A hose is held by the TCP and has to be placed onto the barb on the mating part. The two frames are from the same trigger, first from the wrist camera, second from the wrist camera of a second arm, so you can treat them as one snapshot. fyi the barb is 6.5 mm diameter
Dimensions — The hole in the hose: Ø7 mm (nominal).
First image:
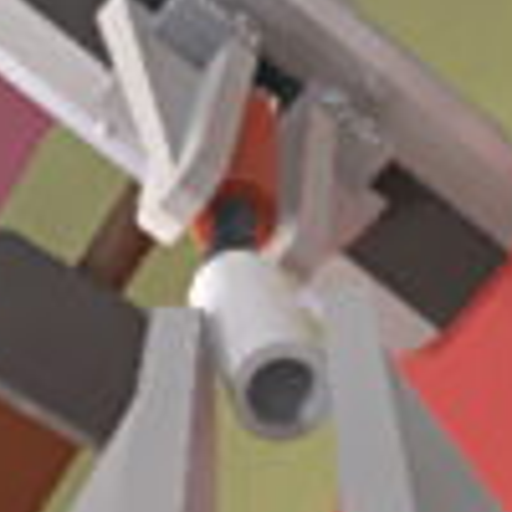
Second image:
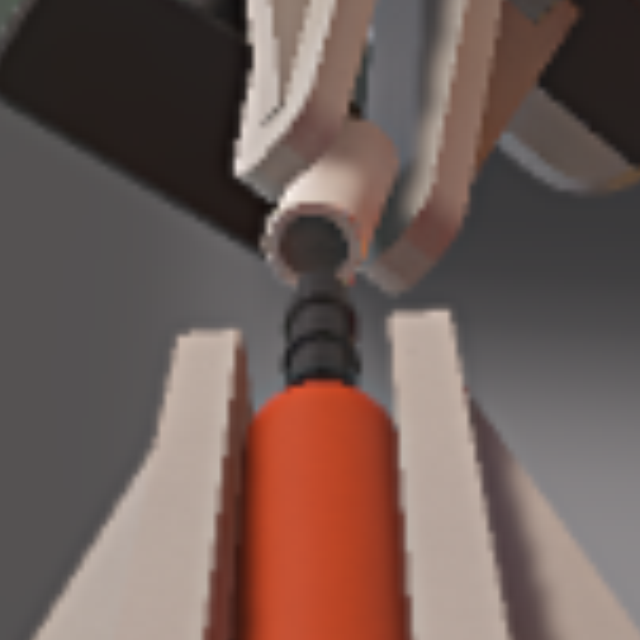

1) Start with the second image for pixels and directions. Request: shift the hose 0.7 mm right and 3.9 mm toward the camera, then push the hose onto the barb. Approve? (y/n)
No. Tilt the hose's rear end 9° left and 4° toward the camera, pivoting on its leading end. Then make that move, and push it straight on.
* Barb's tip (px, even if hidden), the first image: (228, 275)
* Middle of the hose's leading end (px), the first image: (238, 294)
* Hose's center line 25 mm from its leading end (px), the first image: (275, 376)
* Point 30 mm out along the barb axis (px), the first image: (220, 355)
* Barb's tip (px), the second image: (320, 296)
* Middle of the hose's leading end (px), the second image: (313, 247)
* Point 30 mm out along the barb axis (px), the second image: (320, 174)
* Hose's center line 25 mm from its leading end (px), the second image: (348, 172)
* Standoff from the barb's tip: 20.1 mm
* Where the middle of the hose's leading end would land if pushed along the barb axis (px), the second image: (313, 336)
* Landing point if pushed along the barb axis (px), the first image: (241, 246)
